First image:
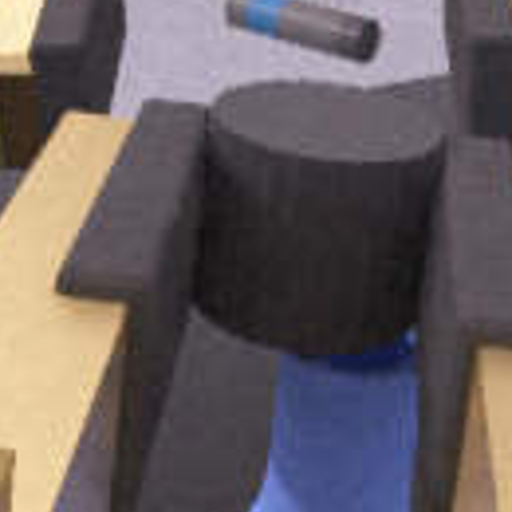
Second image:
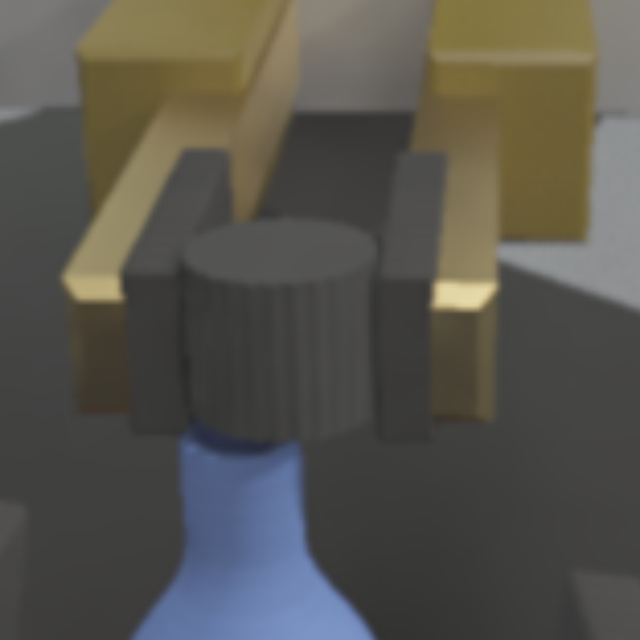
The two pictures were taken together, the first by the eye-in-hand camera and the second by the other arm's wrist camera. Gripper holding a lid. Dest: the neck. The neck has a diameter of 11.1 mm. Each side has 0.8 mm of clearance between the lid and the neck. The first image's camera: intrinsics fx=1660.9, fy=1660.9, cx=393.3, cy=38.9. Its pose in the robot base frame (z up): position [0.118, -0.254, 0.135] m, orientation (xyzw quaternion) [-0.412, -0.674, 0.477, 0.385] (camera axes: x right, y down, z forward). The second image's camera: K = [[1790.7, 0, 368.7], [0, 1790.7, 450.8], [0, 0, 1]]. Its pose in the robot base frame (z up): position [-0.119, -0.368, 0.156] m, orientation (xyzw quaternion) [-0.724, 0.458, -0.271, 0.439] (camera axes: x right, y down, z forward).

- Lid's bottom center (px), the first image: (303, 300)
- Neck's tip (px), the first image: (356, 343)
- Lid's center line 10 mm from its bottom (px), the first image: (320, 177)
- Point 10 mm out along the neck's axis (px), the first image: (372, 220)
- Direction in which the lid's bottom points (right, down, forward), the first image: [-0.14, 0.95, 0.28]
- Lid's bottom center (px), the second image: (285, 402)
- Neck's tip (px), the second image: (239, 430)
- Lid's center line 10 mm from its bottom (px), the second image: (281, 299)
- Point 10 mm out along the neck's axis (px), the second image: (234, 331)
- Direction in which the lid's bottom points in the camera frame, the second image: [0.02, 0.90, 0.44]
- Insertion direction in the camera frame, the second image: [0.01, 0.88, 0.47]
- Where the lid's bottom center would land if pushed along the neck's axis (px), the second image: (286, 431)
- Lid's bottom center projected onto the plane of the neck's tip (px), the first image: (299, 337)
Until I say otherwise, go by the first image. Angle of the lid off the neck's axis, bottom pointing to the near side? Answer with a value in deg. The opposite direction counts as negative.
-2
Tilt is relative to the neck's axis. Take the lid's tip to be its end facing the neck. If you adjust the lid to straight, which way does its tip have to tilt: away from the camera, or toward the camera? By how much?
Toward the camera, 2 degrees
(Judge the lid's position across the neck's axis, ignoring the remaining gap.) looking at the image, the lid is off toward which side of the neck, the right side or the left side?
the left side
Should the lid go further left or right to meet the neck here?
right
